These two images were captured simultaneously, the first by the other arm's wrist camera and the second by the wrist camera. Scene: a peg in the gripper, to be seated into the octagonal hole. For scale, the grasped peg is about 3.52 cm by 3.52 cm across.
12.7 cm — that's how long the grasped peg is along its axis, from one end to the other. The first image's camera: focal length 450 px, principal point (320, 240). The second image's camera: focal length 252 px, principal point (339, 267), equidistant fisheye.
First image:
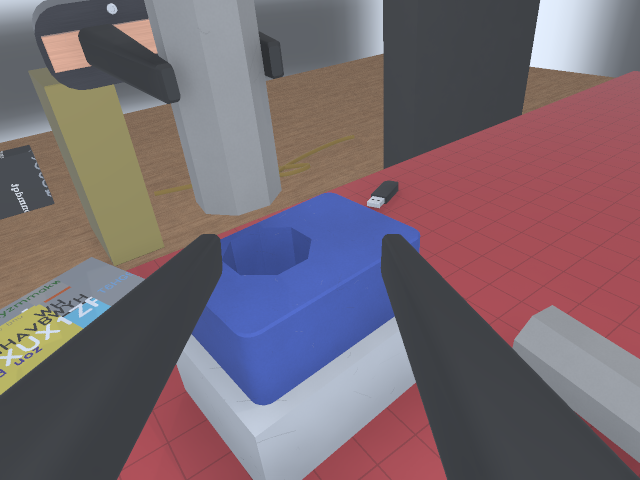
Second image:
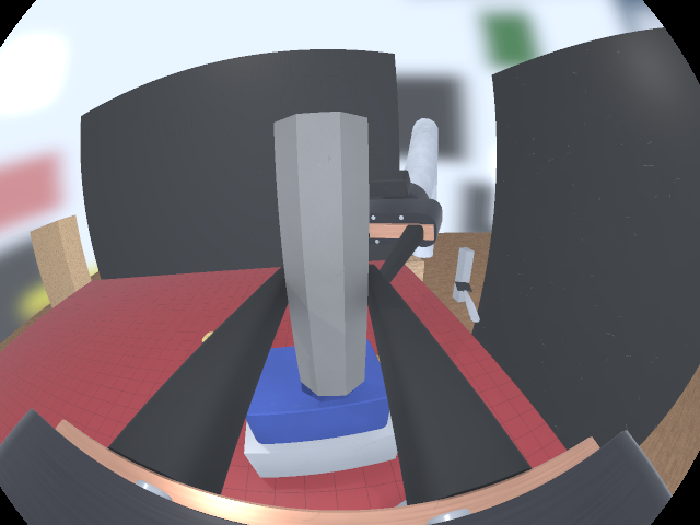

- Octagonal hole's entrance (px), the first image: (267, 249)
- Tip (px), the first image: (239, 195)
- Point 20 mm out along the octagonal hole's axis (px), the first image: (260, 210)
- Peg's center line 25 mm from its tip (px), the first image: (228, 141)
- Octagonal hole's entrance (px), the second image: (329, 379)
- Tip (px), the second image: (332, 372)
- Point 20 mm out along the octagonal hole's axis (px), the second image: (327, 357)
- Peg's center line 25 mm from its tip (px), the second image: (330, 338)
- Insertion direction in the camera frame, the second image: [0.03, 0.93, 0.35]
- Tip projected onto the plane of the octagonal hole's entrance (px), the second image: (334, 396)
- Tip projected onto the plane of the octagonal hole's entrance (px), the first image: (247, 237)
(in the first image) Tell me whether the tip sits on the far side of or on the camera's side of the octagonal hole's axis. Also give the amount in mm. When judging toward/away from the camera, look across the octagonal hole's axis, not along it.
13.7 mm to the far side
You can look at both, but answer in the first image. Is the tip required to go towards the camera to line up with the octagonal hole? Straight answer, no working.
Yes
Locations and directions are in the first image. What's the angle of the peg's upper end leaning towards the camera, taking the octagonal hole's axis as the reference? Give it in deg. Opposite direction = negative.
-1
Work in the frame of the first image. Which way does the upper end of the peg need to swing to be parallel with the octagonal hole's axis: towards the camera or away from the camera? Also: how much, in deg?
1° towards
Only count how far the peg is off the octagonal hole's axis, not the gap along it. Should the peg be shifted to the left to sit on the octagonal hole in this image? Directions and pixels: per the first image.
No
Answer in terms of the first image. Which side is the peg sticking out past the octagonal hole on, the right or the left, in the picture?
left
